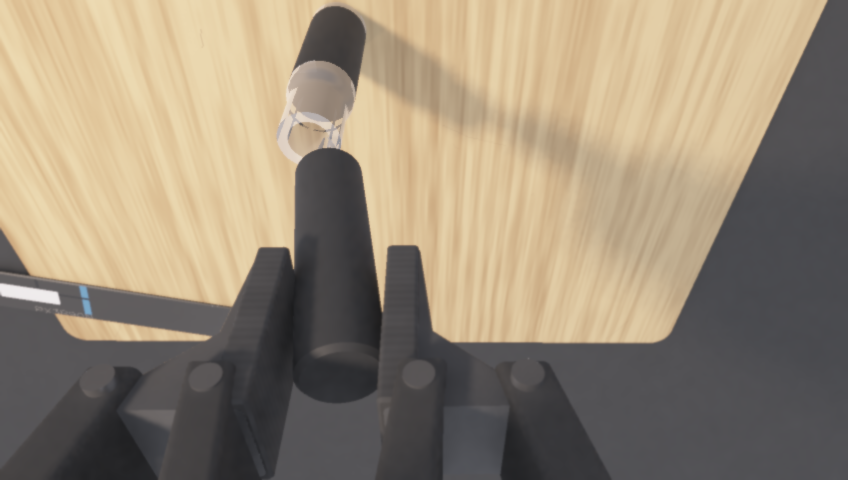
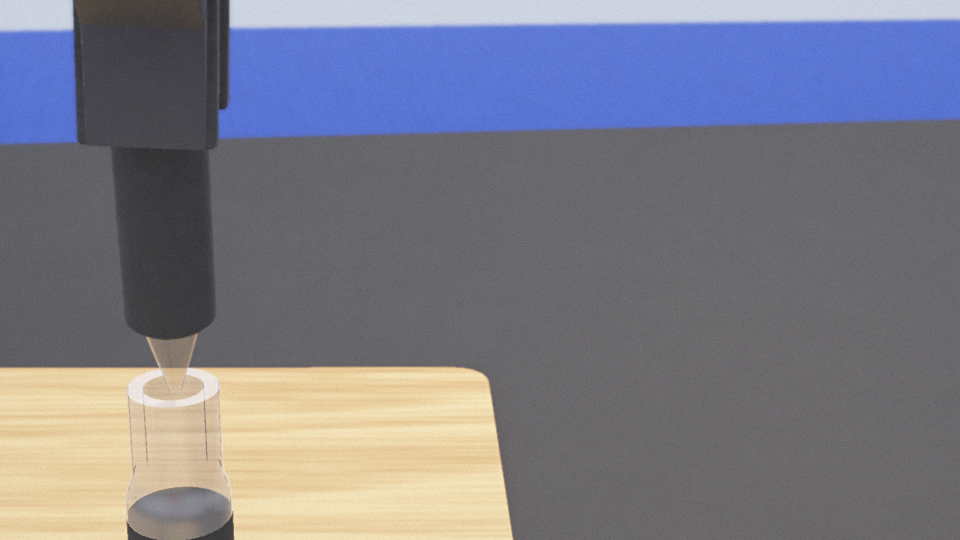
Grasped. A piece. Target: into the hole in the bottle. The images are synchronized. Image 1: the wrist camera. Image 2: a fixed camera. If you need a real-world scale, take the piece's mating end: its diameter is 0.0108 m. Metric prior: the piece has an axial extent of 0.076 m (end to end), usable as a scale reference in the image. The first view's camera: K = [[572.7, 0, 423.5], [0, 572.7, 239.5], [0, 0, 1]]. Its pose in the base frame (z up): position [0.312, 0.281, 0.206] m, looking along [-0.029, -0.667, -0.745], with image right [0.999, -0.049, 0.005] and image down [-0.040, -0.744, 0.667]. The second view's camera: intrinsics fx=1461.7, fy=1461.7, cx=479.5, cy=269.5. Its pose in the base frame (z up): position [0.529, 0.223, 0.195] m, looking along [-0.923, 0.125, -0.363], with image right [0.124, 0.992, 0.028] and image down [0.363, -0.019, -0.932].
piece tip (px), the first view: [326, 140]
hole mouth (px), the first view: [309, 140]
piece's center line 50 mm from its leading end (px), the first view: [335, 271]
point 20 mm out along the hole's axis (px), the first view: [297, 185]
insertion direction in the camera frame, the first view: [0.00, -0.67, 0.74]
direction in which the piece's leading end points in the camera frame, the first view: [-0.16, -0.65, 0.74]
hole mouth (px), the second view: [173, 387]
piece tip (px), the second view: [175, 390]
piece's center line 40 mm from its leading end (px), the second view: [163, 196]
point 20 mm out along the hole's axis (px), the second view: [168, 287]
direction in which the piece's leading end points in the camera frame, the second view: [-0.05, 0.86, 0.50]
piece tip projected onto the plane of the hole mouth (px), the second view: [176, 398]
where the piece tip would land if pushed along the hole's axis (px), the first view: [327, 137]
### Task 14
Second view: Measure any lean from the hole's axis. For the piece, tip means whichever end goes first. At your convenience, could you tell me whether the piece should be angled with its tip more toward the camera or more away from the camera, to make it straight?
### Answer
Toward
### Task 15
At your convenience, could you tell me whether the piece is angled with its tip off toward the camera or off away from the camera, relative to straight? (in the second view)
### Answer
Away
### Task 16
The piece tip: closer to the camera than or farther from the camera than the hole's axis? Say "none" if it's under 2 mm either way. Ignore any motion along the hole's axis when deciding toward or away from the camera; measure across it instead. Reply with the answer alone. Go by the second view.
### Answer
closer
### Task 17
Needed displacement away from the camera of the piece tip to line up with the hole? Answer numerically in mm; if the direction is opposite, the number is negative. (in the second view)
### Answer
5
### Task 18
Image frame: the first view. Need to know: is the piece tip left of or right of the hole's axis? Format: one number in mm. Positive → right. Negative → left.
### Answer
4
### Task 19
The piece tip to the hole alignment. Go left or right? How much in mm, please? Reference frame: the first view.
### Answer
left, 4 mm
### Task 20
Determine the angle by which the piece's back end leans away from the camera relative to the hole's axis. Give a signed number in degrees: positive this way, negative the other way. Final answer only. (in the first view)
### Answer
-3.6
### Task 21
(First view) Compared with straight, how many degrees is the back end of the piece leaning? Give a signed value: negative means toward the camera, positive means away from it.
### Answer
-3.6°
